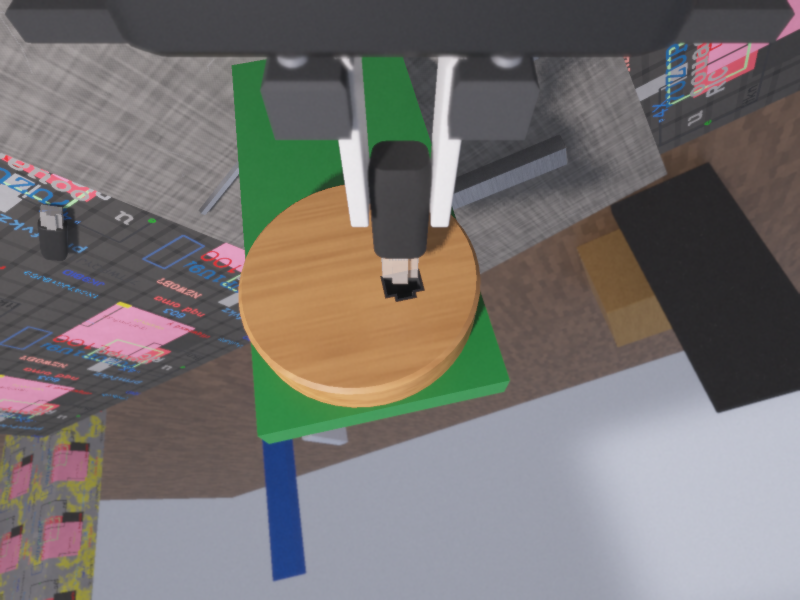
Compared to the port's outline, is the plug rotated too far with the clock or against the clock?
with
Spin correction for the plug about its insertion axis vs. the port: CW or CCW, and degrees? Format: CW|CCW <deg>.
CCW 12
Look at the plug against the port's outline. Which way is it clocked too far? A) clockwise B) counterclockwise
A
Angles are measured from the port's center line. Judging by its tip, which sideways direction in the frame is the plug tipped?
Left
